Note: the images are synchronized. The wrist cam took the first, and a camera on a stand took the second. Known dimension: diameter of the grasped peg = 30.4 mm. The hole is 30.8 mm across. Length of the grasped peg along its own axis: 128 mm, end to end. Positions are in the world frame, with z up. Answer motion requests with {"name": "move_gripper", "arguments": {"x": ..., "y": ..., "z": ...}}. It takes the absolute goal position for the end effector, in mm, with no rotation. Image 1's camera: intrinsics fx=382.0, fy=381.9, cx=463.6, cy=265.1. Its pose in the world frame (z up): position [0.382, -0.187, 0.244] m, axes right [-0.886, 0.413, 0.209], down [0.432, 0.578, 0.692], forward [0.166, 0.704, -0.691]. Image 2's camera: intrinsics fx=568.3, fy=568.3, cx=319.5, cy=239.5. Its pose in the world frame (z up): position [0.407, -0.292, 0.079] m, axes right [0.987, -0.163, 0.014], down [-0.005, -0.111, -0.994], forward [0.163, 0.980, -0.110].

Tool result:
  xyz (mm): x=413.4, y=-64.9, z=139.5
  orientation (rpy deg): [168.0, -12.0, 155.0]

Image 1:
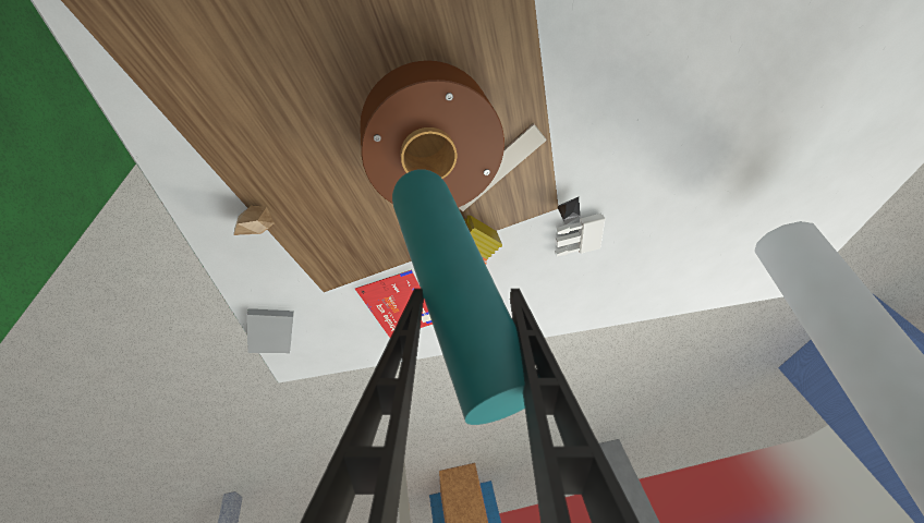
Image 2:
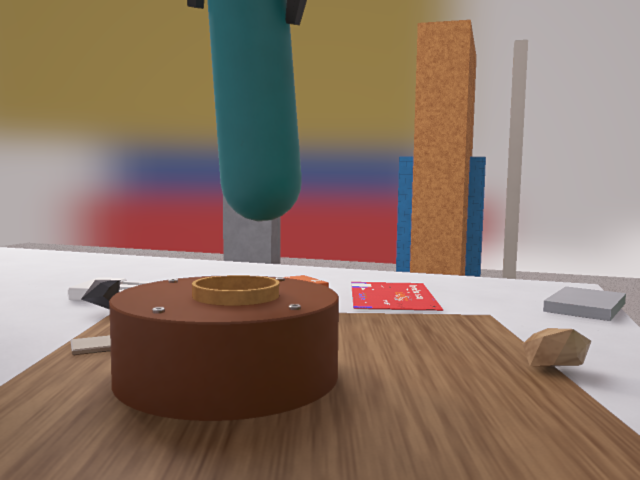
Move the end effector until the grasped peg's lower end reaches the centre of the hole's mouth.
{"name": "move_gripper", "arguments": {"x": 403.0, "y": -59.2, "z": 115.1}}
